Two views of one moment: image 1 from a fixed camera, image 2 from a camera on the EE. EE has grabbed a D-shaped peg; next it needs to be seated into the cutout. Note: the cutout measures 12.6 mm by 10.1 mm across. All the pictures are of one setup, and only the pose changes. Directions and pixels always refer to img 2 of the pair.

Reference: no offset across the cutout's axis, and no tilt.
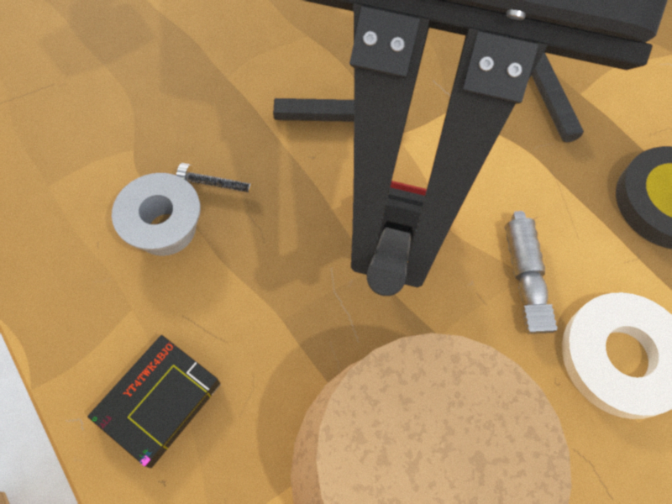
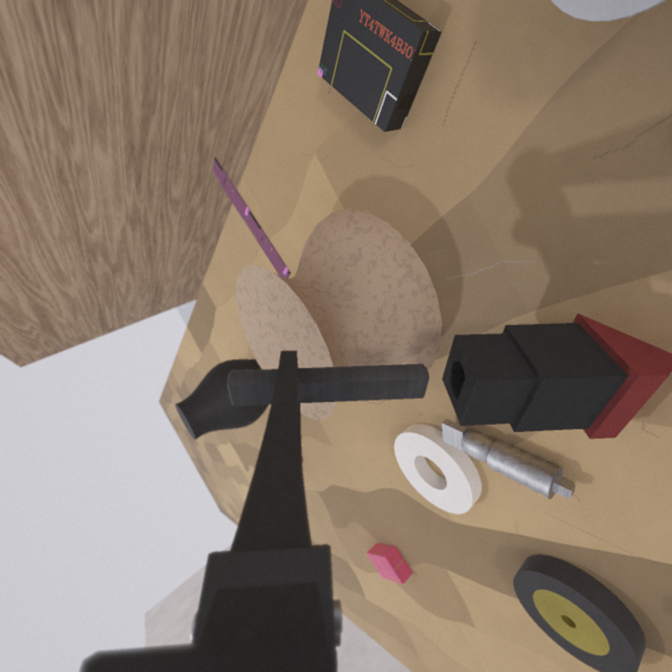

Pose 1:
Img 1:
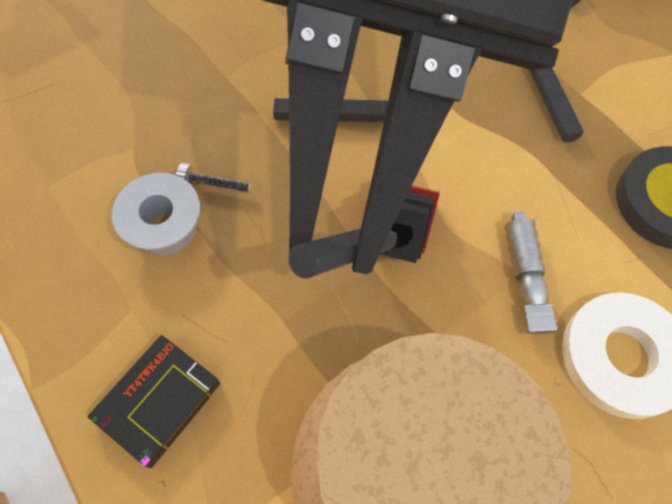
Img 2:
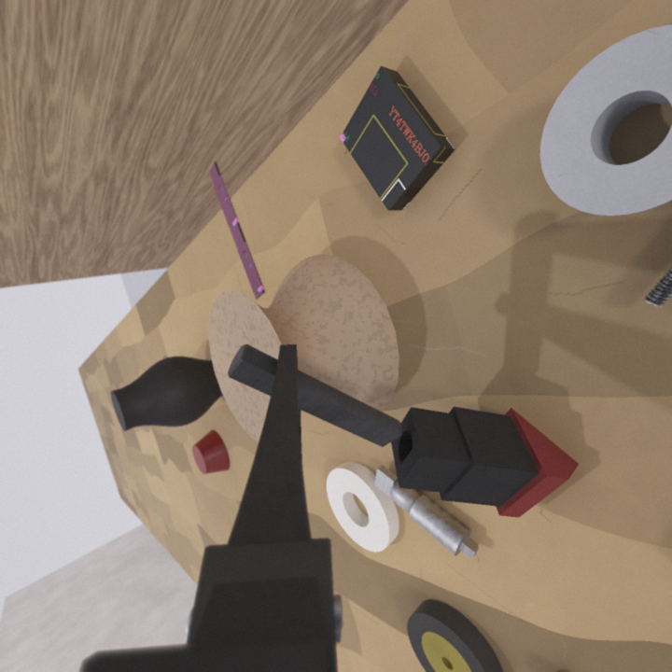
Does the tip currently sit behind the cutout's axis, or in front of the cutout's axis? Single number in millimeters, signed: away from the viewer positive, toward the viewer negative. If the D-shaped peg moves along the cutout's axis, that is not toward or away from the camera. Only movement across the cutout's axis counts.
-3
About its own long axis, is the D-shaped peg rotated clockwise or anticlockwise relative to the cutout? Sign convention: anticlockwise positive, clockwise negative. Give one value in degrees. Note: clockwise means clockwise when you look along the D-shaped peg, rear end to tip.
-4
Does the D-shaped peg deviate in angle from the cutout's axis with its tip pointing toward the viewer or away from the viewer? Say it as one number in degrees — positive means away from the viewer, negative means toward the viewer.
+15
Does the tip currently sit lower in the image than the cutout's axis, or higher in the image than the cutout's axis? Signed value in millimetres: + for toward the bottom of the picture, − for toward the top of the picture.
-4
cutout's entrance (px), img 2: (404, 446)

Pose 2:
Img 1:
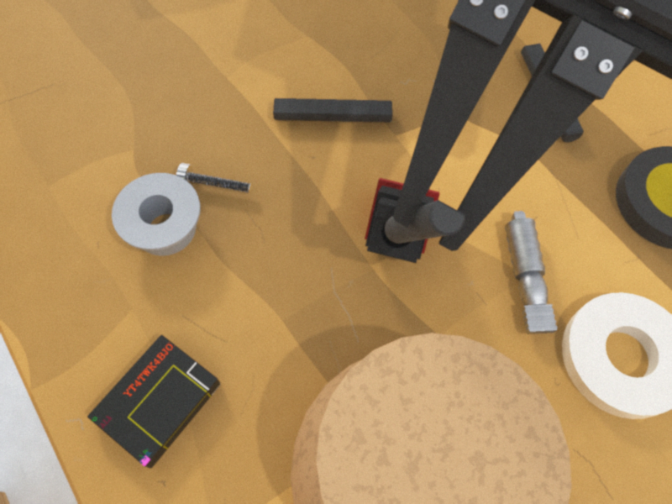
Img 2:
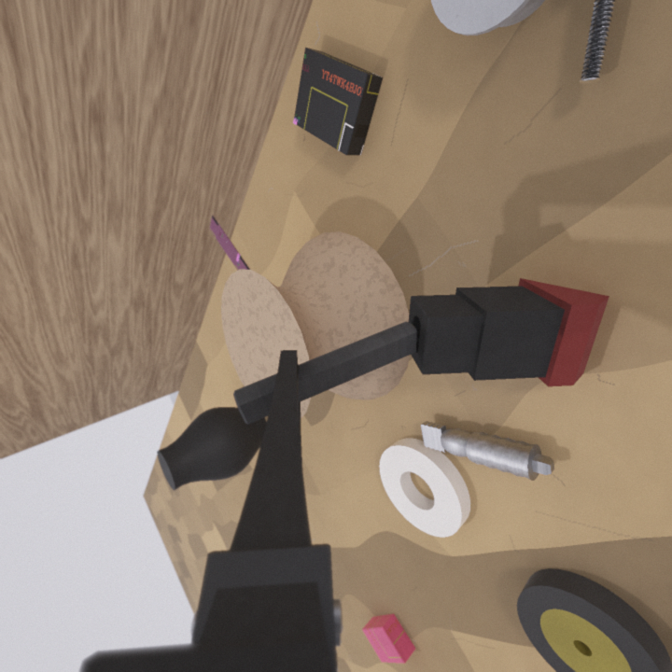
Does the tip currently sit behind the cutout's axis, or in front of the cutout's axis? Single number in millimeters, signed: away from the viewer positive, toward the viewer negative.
-2
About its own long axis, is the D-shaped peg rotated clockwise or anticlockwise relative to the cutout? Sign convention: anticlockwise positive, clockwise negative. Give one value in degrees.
-15
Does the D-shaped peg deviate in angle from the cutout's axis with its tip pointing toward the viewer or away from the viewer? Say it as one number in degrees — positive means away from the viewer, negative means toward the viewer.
+10
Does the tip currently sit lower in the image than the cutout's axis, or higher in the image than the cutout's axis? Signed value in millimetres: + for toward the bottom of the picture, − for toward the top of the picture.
+1
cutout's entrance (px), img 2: (415, 333)

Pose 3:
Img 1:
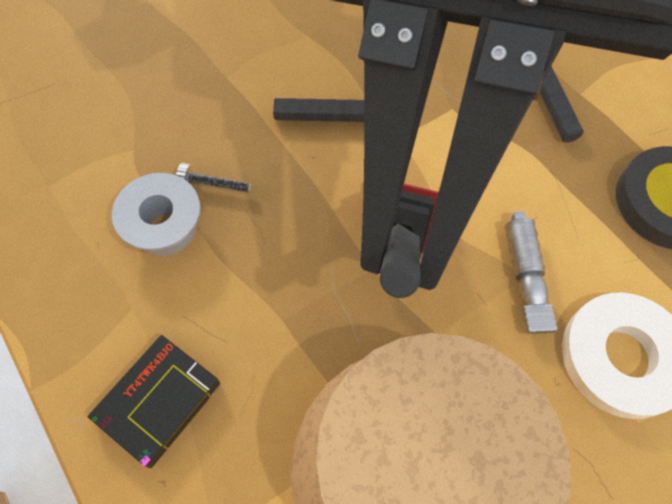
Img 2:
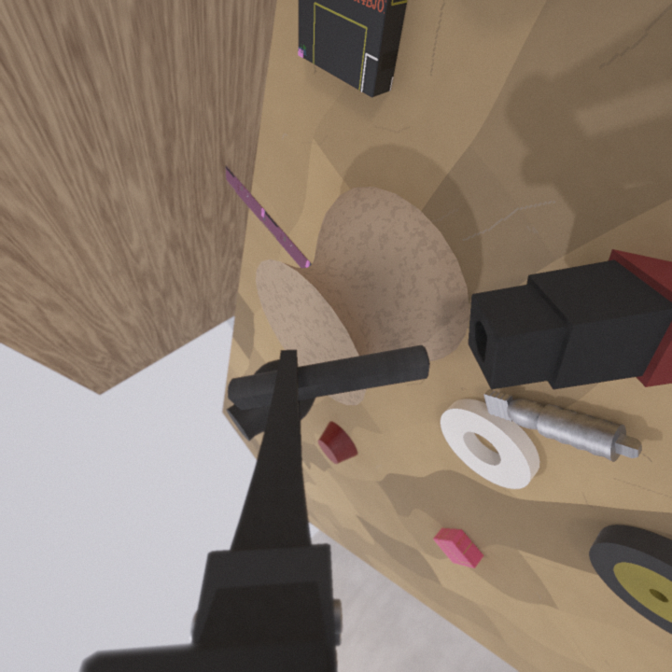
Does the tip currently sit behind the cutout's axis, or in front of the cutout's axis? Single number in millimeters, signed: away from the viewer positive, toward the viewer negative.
0
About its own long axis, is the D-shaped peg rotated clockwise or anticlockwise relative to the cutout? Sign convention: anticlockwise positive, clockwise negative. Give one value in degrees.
-18
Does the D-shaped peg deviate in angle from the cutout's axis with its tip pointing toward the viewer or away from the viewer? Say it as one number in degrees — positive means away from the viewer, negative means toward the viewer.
-1
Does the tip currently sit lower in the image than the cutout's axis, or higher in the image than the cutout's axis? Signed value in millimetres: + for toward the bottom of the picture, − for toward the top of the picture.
+4
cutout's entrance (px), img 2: (480, 341)

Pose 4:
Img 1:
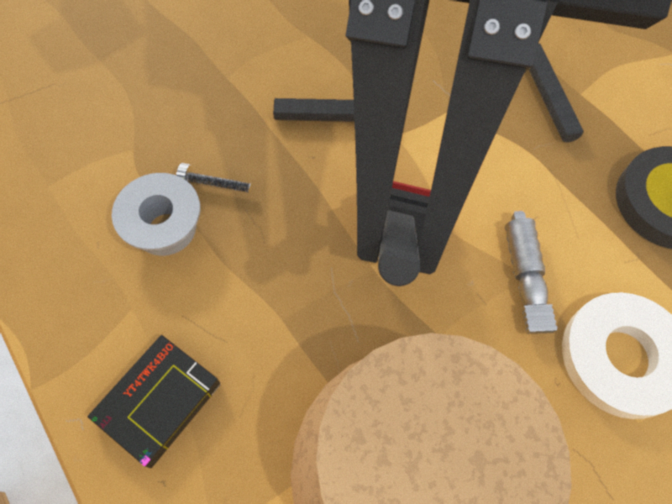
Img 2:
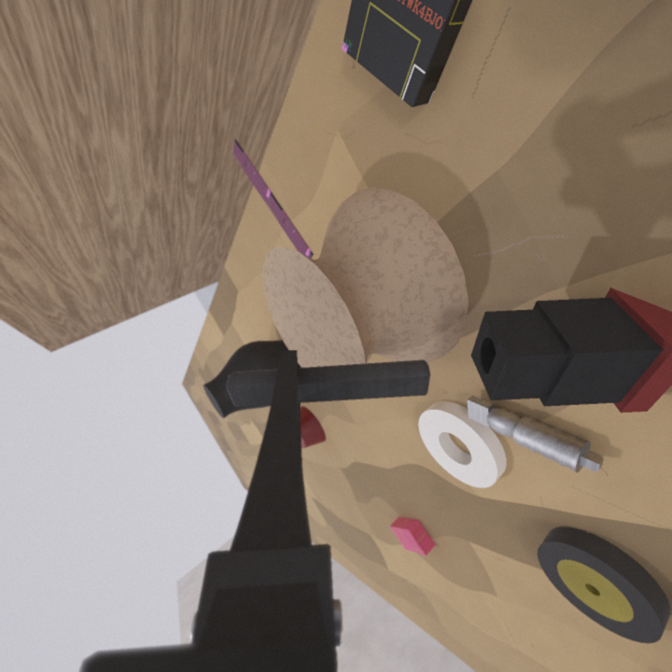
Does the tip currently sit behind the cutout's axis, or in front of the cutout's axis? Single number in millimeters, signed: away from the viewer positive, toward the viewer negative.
-6
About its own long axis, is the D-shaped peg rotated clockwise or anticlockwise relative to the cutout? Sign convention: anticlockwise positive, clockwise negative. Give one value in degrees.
0
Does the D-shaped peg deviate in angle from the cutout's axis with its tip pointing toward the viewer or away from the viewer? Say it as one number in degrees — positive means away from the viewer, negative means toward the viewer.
-3
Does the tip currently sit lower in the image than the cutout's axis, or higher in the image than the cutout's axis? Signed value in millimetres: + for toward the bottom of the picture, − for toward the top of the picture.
+6
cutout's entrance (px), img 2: (487, 355)
